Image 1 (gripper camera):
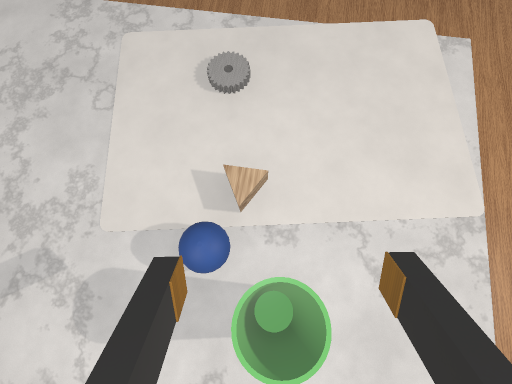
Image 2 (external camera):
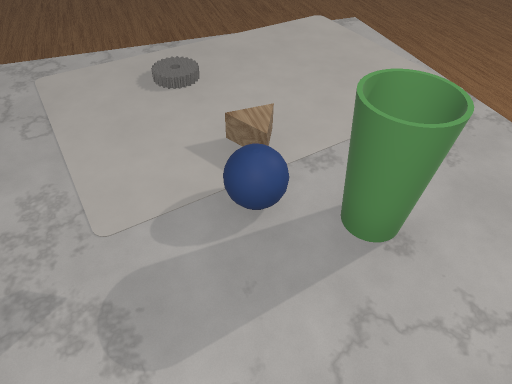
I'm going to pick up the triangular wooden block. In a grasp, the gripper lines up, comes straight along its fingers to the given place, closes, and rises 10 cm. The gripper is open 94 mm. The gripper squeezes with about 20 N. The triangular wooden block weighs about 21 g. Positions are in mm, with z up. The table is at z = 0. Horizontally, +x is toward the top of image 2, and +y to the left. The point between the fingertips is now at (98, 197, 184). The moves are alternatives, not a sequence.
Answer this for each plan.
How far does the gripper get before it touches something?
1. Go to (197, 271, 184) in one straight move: All the way
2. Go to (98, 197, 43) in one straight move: All the way
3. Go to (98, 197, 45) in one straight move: All the way
